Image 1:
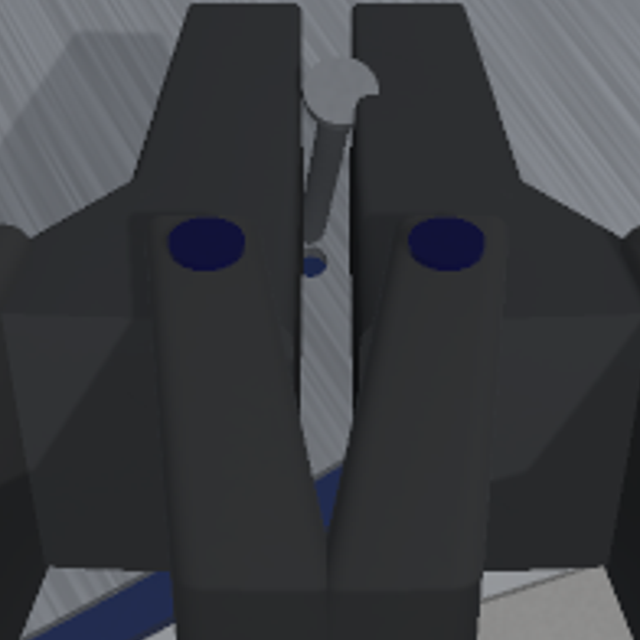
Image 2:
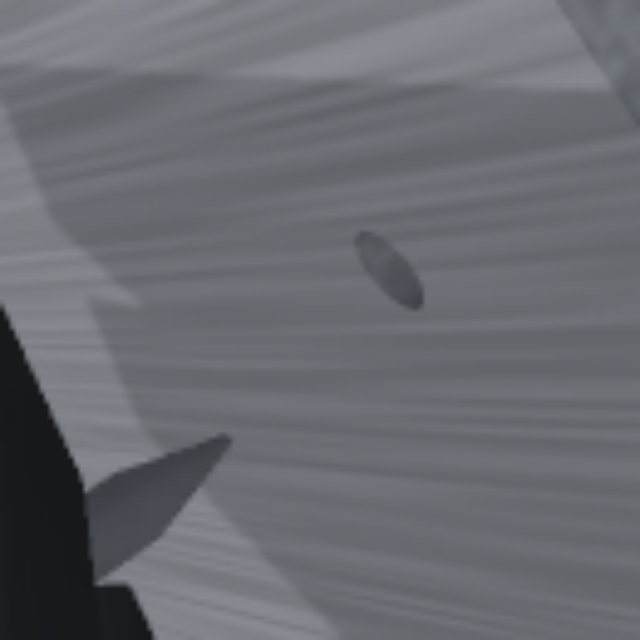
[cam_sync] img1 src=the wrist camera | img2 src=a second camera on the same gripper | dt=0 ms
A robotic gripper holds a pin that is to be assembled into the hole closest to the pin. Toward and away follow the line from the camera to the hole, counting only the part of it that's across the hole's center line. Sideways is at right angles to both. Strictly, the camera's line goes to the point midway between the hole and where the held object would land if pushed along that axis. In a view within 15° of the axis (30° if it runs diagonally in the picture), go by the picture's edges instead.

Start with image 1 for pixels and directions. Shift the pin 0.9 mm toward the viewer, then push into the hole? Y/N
No. That move goes the wrong way. Tilt the pin's back end 5 degrees to the left, pivoting on its tip. Move the pin 0.9 mm away from the viewer. Then guide it straight in.
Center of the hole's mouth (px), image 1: (310, 261)
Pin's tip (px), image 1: (308, 243)
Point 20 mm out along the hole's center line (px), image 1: (308, 184)
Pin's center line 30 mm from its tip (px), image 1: (338, 103)
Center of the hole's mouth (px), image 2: (389, 270)
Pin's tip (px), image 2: (228, 438)
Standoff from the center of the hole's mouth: 7.7 mm
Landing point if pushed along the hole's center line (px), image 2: (409, 285)
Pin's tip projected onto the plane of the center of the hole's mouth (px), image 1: (309, 270)
